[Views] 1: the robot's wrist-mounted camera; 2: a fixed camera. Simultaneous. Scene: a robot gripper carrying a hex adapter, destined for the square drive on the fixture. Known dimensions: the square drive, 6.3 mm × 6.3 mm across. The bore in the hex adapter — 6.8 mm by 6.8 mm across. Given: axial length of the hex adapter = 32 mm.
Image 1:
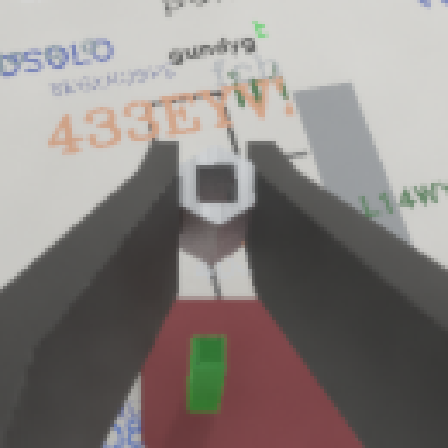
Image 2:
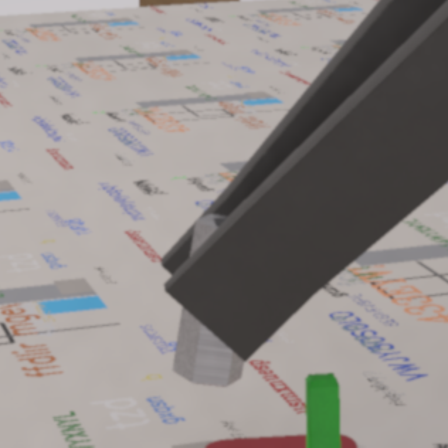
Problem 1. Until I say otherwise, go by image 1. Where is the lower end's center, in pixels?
(209, 231)
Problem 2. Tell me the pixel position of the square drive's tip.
(209, 350)
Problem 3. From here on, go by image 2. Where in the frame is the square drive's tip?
(322, 376)
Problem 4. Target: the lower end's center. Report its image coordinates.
(206, 375)
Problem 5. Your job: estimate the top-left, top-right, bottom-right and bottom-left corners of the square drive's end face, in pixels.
(307, 373), (333, 371), (336, 380), (310, 381)
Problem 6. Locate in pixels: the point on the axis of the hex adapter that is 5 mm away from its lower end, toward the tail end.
(210, 351)
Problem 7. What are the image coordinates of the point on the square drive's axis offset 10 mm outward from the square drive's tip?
(321, 329)
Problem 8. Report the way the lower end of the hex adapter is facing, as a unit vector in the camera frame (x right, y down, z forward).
[-0.16, 0.97, 0.17]
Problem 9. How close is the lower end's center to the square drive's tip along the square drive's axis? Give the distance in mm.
1.4 mm
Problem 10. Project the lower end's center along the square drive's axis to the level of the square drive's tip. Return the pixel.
(206, 381)
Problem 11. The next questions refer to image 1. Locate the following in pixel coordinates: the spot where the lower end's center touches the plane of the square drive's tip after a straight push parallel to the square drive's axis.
(209, 234)
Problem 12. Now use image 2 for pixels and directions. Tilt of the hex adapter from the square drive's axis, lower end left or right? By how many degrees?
10° left
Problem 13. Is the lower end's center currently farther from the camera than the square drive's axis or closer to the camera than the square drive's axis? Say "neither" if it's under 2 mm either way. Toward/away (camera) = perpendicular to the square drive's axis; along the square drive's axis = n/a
neither
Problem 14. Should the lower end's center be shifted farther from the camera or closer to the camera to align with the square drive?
farther
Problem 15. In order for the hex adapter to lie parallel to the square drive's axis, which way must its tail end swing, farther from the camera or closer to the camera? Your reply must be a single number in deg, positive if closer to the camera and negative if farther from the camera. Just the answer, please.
0
